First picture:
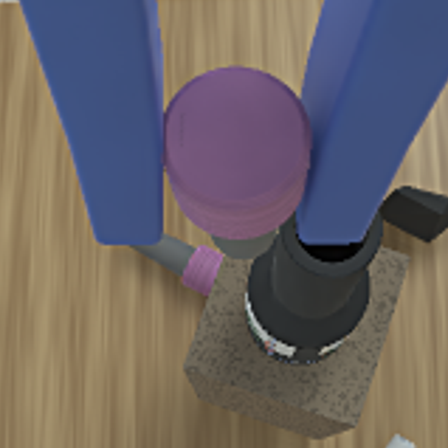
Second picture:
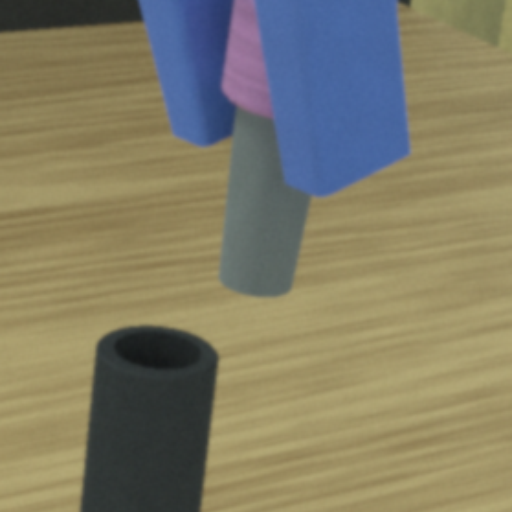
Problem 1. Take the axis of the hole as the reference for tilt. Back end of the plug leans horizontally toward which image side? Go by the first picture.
Left
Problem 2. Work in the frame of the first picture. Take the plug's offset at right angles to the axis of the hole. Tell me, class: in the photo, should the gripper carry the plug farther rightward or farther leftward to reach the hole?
It should carry it farther rightward.
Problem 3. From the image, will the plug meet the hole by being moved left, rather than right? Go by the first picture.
No
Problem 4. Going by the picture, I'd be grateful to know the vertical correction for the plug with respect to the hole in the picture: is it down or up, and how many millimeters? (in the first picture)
Up, 4.4 mm
